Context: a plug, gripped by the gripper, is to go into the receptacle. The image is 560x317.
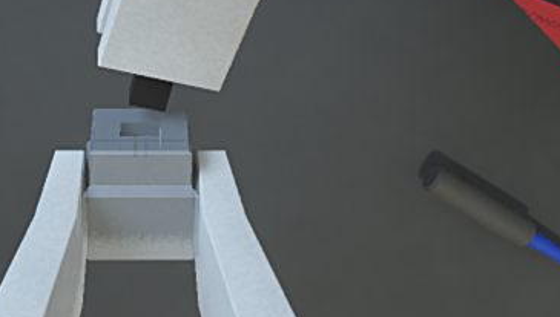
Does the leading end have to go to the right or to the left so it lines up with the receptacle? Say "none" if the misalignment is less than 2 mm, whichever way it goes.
none
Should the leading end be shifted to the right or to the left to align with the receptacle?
Left
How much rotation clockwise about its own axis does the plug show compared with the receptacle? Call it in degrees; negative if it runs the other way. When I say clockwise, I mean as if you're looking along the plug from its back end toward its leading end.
-1
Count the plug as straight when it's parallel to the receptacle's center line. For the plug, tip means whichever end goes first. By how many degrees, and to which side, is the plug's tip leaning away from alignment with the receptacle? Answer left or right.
14 degrees, left
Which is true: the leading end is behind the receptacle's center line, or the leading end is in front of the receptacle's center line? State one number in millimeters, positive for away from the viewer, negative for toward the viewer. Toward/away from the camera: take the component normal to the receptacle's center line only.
+4.4
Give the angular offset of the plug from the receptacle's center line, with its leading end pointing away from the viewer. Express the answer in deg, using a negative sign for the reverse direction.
+3
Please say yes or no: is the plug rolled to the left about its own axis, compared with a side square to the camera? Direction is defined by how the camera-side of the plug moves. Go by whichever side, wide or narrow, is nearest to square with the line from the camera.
No
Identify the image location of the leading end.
(146, 102)
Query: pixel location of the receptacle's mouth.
(140, 129)
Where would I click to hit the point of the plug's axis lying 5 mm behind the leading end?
(152, 80)
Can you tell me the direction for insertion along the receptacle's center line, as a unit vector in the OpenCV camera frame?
[0.00, 0.91, 0.42]
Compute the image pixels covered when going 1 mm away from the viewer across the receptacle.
2.8
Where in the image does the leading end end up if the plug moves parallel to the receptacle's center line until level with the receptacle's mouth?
(146, 117)
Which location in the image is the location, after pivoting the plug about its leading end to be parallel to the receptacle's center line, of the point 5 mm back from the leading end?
(146, 79)
